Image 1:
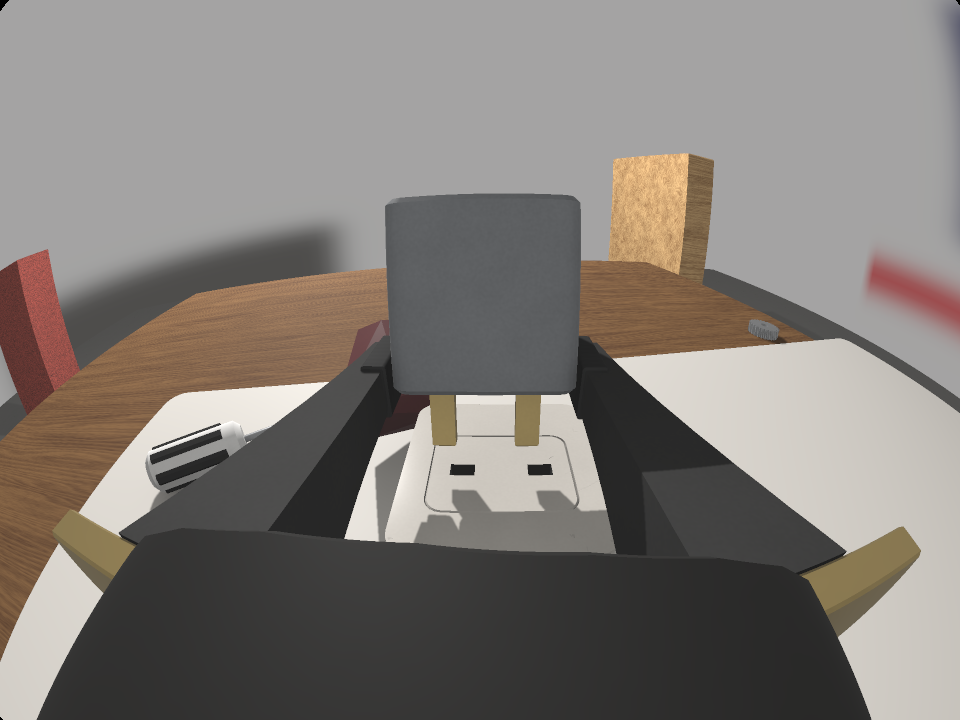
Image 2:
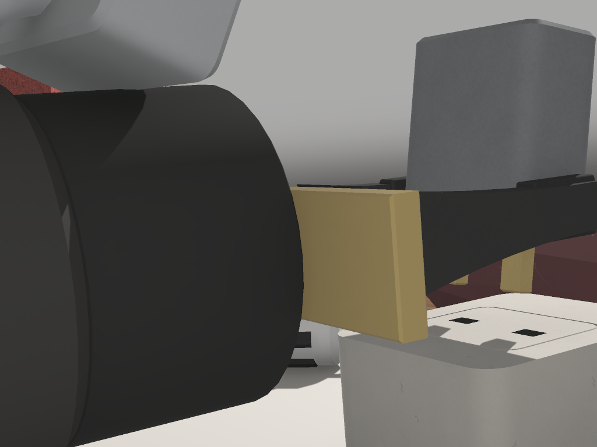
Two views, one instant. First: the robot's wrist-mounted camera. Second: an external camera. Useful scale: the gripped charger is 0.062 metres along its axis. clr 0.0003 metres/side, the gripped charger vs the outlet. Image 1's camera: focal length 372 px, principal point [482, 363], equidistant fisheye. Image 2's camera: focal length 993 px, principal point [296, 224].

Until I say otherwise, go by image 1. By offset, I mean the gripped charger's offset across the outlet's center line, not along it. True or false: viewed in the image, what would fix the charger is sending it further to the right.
True
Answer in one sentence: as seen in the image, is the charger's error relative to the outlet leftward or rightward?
Its error is leftward.
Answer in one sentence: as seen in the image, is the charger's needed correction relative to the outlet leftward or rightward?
Its needed correction is rightward.
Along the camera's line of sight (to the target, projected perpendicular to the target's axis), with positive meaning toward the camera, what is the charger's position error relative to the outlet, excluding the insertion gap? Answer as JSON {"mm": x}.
{"mm": -0.8}
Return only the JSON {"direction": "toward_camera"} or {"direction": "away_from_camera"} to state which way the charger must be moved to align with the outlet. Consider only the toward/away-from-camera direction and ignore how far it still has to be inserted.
{"direction": "toward_camera"}
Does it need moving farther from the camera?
No.
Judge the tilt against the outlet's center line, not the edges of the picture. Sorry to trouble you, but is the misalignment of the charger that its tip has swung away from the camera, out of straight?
No
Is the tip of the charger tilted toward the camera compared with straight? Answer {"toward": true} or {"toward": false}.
{"toward": true}
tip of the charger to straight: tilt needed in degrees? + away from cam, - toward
+11°
